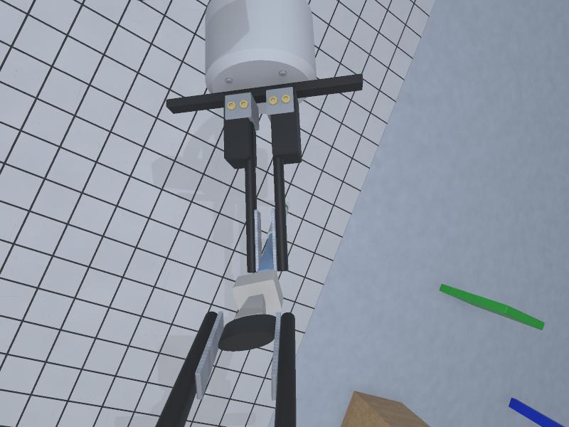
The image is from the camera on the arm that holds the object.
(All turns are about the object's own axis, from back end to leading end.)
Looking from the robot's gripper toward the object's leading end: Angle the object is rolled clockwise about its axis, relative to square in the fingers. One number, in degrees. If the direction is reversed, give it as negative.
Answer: -14

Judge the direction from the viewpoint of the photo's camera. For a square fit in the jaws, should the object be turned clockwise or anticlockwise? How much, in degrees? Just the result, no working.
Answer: 14° clockwise

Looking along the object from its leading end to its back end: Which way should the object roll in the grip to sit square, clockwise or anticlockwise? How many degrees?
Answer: 14° anticlockwise
